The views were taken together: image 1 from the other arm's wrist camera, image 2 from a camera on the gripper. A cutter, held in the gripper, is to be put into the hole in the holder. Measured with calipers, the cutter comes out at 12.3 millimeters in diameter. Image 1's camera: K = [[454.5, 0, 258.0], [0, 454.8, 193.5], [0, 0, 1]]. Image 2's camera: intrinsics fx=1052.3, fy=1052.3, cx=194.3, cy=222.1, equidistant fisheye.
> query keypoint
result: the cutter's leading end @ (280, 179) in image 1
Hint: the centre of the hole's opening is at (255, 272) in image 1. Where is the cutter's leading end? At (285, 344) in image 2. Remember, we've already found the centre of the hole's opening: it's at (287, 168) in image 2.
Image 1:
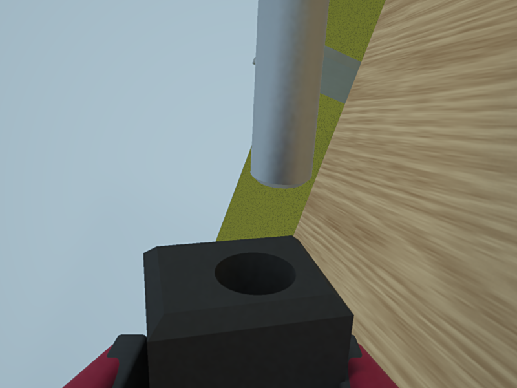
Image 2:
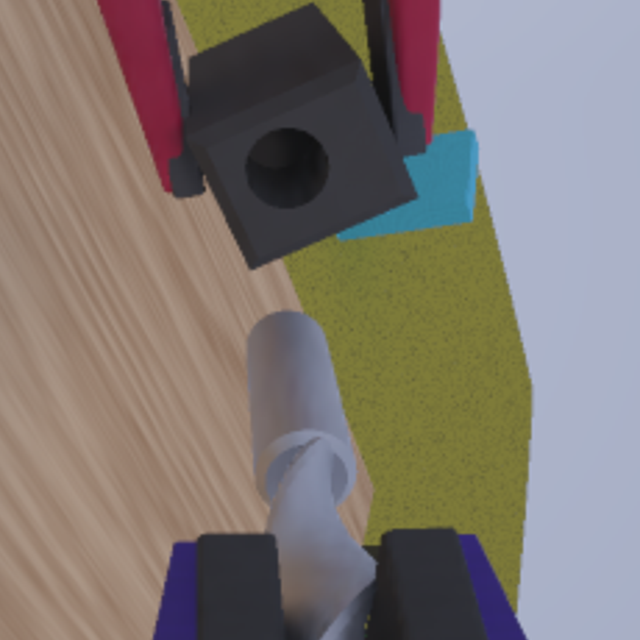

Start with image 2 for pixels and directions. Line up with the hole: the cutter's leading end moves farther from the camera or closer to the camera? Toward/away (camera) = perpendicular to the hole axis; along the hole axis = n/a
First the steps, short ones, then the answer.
Image 2: leading end at (285, 344), hole at (287, 168)
Image 1: leading end at (280, 179), hole at (255, 272)
Let g be the gap along the axis, d the offset away from image 2's camera, and s the offset to the right in image 2
s ≈ -6.0 mm
In image 2 it looks 25.6 mm out along the axis: 0.29 g + 0.95 d + 0.06 s = 25.6
In image 1 it looks 18.7 mm out along the axis: 0.86 g + 0.51 d - 0.03 s = 18.7
Solving: g = 6.5 mm, d = 25.3 mm
So: Closer

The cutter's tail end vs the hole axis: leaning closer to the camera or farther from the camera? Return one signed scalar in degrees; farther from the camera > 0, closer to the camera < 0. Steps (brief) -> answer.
If it were straight, the cutter would be seen about 26° from end-on
It's seen about 24° from end-on
Its tail end leans 26 - 24 = 2° closer to the camera, so its leading end points farther from the camera
So: -2
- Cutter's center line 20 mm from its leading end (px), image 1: (287, 78)
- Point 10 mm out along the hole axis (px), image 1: (257, 212)
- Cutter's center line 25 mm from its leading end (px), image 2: (297, 422)
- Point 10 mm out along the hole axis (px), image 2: (293, 188)
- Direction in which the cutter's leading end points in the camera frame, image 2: [0.02, -0.30, 0.95]
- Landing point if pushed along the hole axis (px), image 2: (282, 326)
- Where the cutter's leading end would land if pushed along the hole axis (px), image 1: (278, 209)

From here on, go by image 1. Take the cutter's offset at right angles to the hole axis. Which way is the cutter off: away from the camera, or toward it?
away

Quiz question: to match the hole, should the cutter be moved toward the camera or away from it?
Toward it

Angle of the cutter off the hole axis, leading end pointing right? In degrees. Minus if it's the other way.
-1
